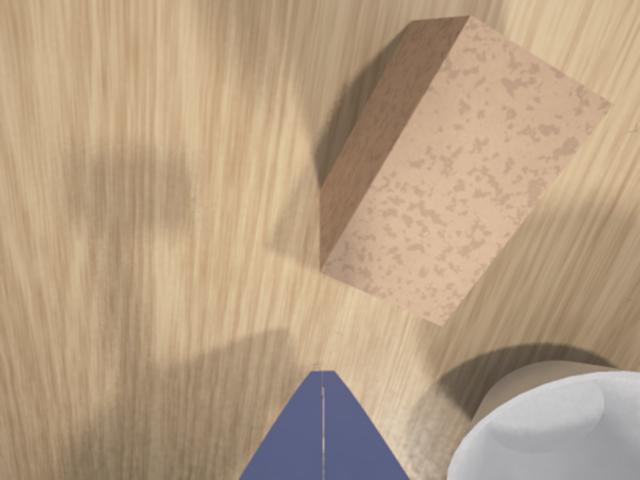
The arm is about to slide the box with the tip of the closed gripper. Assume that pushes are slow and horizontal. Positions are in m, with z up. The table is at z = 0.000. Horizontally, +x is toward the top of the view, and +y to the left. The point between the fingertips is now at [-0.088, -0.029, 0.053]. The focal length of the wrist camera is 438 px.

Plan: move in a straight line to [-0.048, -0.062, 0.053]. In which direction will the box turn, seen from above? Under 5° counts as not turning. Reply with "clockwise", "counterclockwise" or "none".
counterclockwise

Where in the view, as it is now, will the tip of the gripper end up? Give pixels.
[429, 278]
